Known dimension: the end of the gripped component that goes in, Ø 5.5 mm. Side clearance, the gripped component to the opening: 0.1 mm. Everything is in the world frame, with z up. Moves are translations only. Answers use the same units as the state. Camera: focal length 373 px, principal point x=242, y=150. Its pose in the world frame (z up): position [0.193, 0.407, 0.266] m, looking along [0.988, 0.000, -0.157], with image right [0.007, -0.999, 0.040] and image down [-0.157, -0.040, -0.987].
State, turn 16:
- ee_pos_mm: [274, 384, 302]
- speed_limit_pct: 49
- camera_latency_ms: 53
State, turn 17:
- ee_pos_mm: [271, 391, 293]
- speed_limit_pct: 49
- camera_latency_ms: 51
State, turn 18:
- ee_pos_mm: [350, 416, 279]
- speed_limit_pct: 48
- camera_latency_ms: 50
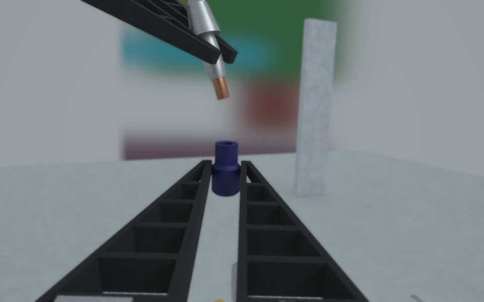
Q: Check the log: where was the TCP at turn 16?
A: [274, 384, 302]

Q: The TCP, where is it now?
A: [350, 416, 279]
